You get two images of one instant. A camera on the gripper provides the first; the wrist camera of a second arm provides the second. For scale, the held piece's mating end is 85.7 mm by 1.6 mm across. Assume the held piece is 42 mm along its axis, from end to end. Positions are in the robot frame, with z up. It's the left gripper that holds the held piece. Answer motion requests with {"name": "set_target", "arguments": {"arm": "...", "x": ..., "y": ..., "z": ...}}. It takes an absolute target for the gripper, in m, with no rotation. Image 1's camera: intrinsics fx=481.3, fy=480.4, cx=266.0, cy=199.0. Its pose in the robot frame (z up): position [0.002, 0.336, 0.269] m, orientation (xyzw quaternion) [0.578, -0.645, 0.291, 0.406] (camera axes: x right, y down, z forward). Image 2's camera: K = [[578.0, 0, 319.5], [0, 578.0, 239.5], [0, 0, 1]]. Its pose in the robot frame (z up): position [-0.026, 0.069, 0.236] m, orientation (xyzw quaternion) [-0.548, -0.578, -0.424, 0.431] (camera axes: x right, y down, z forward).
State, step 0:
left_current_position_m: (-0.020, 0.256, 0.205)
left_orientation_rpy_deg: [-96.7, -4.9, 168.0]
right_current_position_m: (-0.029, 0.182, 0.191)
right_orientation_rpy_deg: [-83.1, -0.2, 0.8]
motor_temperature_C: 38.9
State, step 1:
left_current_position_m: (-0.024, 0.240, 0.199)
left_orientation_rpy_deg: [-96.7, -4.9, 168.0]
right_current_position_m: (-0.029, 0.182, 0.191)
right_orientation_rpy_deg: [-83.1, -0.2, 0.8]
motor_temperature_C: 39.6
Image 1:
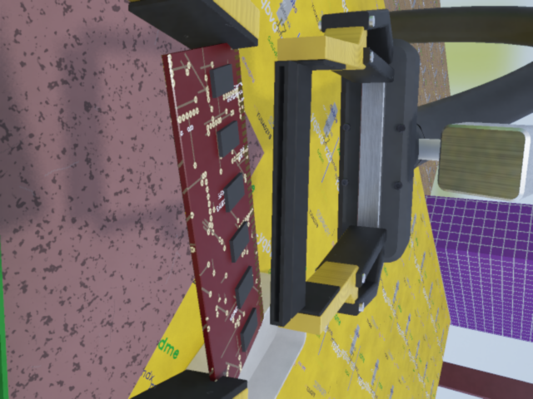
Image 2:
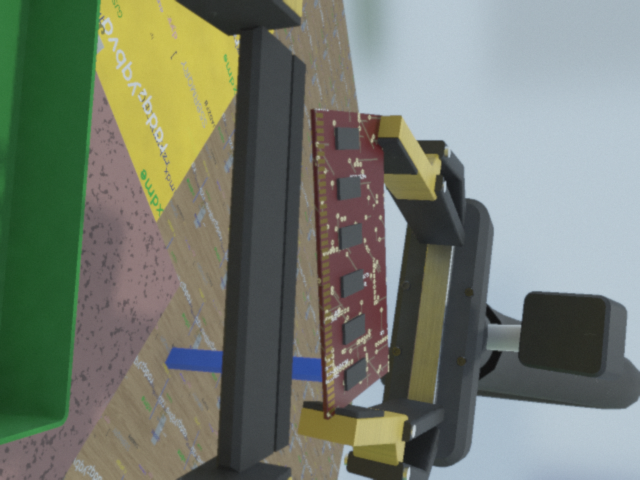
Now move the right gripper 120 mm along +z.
{"name": "set_target", "arguments": {"arm": "right", "x": -0.029, "y": 0.182, "z": 0.311}}

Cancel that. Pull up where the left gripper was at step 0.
(-0.020, 0.256, 0.205)

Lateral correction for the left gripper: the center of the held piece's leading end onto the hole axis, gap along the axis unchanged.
{"name": "set_target", "arguments": {"arm": "left", "x": -0.028, "y": 0.240, "z": 0.200}}
